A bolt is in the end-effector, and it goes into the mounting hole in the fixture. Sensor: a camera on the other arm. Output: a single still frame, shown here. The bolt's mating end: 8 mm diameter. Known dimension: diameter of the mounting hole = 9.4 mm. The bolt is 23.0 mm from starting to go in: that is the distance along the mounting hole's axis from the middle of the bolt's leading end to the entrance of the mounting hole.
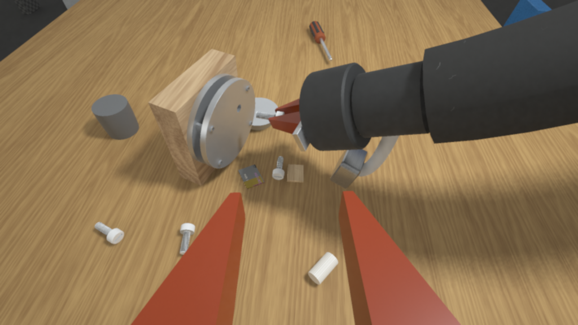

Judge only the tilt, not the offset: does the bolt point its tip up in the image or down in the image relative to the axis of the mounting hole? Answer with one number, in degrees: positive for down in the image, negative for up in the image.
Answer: +9.3

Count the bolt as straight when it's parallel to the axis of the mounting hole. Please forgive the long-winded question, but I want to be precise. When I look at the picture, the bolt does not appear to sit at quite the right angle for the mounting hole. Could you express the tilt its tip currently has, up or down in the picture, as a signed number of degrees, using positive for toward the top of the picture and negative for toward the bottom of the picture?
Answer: -9.3°

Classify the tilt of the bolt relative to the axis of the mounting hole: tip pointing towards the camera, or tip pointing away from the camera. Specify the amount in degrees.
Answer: Unclear from this view: somewhere between 15.0° towards and 21.0° away. I'd look again from closer, or from another side.

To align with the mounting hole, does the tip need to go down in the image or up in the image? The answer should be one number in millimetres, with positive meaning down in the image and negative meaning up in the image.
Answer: -0.2

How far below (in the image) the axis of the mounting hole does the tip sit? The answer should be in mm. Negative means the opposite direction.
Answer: +0.2

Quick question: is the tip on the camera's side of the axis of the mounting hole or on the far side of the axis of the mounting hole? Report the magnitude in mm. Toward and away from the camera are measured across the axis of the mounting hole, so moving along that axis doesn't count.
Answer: Can't tell exactly from this view: somewhere between 5.0 mm to the camera's side and 6.0 mm to the far side. A closer look or another angle would help.

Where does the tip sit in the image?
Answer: (256, 114)

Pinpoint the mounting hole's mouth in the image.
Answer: (239, 108)

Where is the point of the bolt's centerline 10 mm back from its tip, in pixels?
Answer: (265, 115)

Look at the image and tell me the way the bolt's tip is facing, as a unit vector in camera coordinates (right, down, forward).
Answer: [-0.98, -0.18, 0.11]

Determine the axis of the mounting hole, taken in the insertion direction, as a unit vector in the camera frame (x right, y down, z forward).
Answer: [-0.91, -0.34, 0.23]

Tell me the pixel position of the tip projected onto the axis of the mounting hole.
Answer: (256, 114)

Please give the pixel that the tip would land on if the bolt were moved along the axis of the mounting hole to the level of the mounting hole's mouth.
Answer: (239, 108)
